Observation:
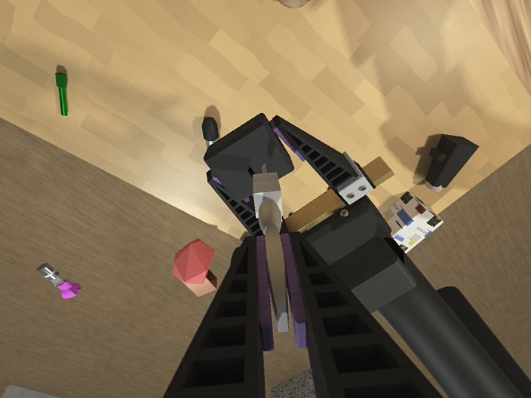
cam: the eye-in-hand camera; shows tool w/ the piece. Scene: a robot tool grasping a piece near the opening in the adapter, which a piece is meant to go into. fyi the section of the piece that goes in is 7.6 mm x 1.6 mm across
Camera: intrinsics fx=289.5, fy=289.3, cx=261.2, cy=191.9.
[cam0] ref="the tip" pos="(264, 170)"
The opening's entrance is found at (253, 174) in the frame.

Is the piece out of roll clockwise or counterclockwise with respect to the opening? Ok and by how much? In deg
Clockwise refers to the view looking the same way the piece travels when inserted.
clockwise, 27°
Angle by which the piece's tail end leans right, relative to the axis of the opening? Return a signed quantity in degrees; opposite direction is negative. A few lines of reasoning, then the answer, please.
Tip at (264, 170)
50 mm back along its center line: (271, 229)
If it were straight, that would be at (271, 229)
The difference has a component of 0.0 px left
At about 3.2 px/mm, that's 0.0 / 3.2 = 0.0 mm
Its tail end leans asin(0.0 / 50) = 0° that way
=> 0
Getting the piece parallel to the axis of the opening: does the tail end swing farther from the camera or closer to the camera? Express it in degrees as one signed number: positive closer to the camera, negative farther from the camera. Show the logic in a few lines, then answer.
If it were straight, the piece would be seen about 22° from end-on
It's seen about 22° from end-on
Its tail end leans 22 - 22 = 0°
=> 0
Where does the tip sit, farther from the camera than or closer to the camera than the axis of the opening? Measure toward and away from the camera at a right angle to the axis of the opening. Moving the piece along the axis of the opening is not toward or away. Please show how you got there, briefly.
Tip at (264, 170), opening at (253, 174)
Gap along the axis ≈ 5.1 mm
Pushed straight in, it lands at (263, 166)
Its miss has a component of 7.5 px closer to the camera
Scale that way ≈ 1.91 px/mm
Offset = 7.5 / 1.91 = 3.9 mm
=> closer
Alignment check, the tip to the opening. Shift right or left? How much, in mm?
left, 5.5 mm
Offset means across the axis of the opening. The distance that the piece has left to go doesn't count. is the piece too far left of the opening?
no
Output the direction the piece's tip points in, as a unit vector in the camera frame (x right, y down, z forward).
[-0.04, -0.44, 0.90]
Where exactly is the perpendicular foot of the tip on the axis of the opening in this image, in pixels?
(253, 178)
